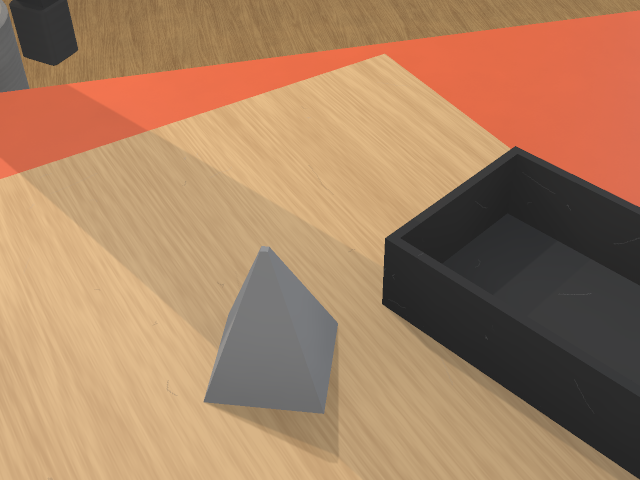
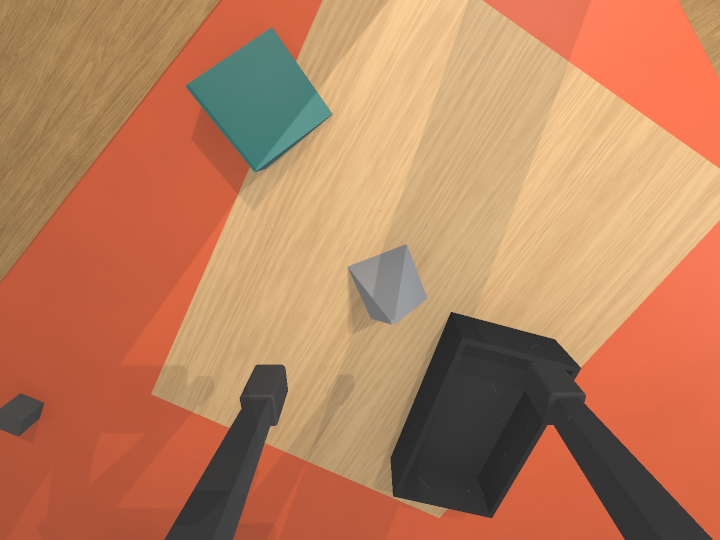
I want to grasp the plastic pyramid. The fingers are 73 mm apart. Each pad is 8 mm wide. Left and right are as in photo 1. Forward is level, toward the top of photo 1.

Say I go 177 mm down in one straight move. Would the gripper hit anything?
Yes.
